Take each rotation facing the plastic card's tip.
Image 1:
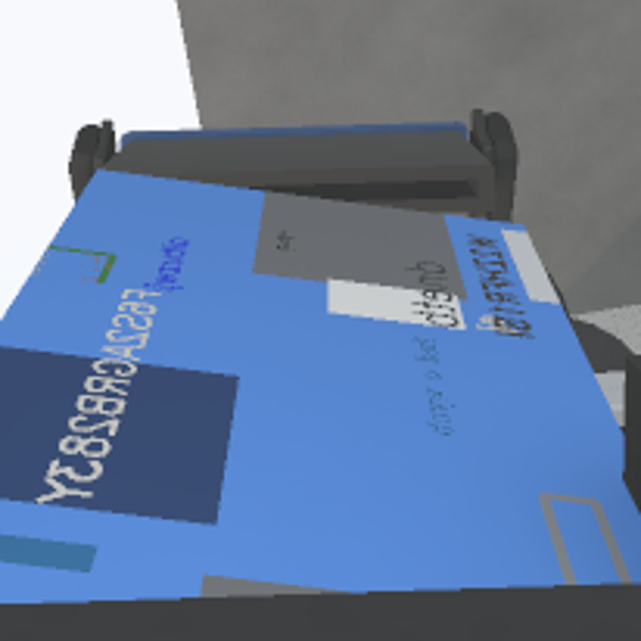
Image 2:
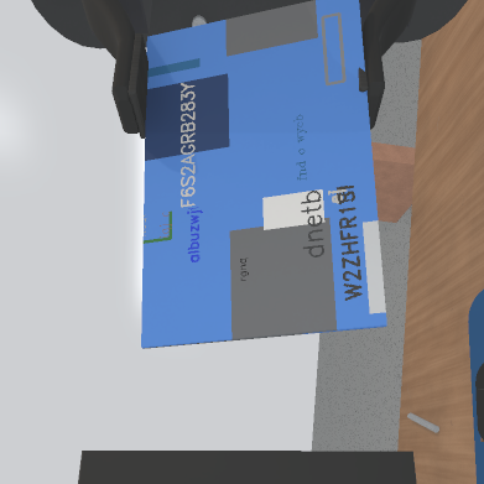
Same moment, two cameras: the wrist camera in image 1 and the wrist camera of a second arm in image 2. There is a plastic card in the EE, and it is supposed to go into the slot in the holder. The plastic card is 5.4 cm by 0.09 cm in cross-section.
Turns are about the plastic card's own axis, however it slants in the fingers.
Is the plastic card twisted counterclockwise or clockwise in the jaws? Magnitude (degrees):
9° counterclockwise
